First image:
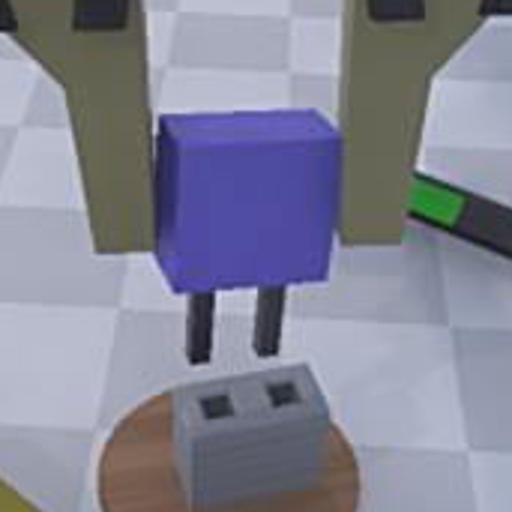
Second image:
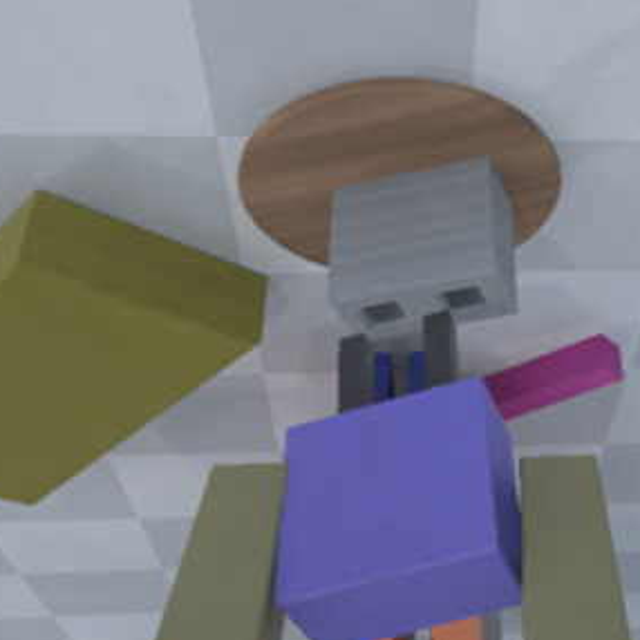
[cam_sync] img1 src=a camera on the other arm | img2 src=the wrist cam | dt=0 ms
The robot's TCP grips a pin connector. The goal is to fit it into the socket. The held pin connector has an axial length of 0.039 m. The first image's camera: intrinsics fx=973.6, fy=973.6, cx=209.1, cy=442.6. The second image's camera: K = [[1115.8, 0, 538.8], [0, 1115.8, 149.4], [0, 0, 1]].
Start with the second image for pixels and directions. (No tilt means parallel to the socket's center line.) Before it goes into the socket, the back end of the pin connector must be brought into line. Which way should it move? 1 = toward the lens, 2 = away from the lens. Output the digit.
2

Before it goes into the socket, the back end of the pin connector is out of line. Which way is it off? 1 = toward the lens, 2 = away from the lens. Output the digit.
1

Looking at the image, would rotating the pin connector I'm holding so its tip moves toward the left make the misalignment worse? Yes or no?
Yes

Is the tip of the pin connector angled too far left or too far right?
Too far left

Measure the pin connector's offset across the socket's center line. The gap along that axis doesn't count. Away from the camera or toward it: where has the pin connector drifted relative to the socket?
Toward it

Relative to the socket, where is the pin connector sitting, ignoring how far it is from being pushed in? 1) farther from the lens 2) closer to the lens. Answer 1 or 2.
2

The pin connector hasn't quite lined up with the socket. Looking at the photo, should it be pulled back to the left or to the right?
It should be pulled back to the right.

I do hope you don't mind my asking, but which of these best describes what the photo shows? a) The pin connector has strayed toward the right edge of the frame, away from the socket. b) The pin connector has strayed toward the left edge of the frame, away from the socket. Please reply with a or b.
b

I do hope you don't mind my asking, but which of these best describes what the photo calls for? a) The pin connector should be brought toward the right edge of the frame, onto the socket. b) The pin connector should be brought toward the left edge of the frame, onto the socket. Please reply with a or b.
a

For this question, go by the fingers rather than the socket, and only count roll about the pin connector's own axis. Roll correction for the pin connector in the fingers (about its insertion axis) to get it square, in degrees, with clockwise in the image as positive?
15°

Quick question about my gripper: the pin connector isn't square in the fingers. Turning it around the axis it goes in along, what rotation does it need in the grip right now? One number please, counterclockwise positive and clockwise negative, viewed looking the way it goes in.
-15°

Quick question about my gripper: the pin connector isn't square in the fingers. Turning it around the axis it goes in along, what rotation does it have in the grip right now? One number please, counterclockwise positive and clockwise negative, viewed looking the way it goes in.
15°
